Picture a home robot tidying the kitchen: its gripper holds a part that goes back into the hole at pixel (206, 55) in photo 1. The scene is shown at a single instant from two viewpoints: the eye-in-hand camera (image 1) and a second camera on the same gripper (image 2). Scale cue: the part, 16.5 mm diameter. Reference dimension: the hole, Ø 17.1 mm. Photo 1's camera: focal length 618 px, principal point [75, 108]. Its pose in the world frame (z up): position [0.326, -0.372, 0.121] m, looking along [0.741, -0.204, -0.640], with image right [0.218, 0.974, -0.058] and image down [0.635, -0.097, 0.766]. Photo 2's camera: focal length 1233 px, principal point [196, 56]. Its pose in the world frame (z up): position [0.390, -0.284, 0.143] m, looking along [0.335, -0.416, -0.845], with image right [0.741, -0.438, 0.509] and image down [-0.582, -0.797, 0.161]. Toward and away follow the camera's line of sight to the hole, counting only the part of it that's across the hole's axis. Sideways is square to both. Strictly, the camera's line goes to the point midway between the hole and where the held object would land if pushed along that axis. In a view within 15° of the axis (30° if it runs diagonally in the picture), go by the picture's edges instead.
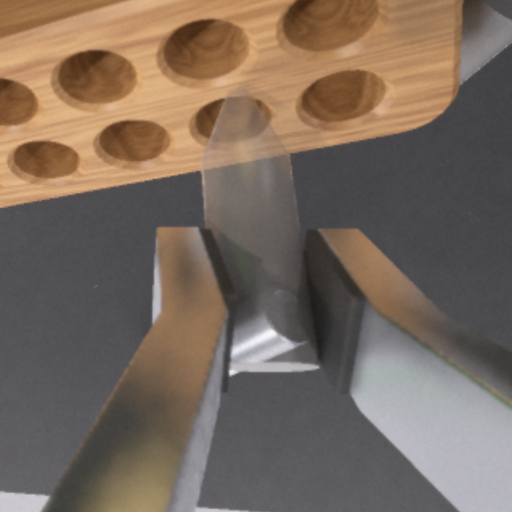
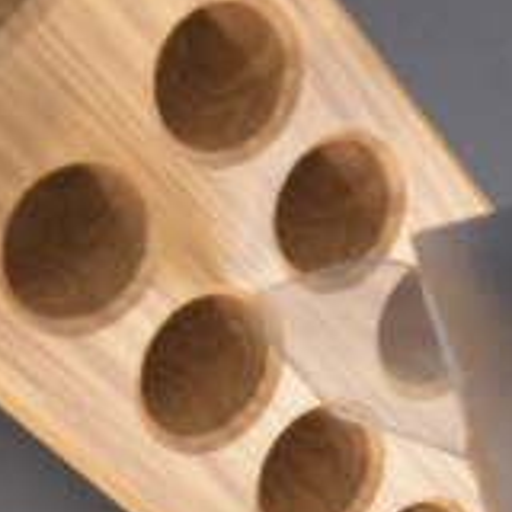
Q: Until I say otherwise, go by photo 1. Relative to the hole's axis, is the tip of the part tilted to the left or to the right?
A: right
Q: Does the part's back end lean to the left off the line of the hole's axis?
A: yes
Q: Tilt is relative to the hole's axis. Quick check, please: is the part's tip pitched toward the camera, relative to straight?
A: Yes
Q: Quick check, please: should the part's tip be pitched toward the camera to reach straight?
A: No
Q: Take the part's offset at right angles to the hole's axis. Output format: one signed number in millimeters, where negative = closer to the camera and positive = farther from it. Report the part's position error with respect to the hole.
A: 7.5
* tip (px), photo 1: [237, 93]
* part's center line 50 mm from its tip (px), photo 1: [265, 357]
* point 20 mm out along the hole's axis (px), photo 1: [215, 135]
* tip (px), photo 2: [260, 306]
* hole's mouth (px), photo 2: [212, 370]
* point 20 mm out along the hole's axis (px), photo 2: [317, 446]
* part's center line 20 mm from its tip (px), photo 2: [403, 347]
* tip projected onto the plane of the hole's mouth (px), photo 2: [239, 294]
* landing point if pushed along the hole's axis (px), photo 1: [235, 77]
